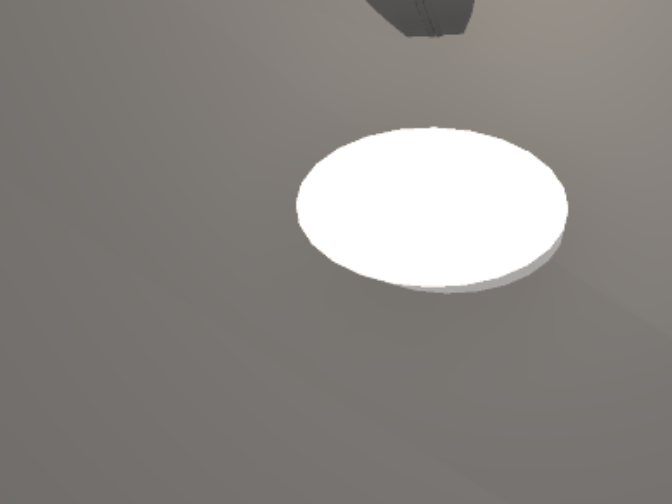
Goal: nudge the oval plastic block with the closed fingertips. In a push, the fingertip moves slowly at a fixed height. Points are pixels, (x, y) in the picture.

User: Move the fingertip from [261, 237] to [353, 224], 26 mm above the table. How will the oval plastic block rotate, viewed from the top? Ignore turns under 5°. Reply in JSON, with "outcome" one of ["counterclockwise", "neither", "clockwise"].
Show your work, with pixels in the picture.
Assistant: In the picture, it goes mostly right.
The center of mass is at [440, 216]. Projected to the push's height, it's at [437, 212].
The push's line passes through the center of mass.
Pushing right, through the center of mass, slides it with almost no turn.
Answer: {"outcome": "neither"}
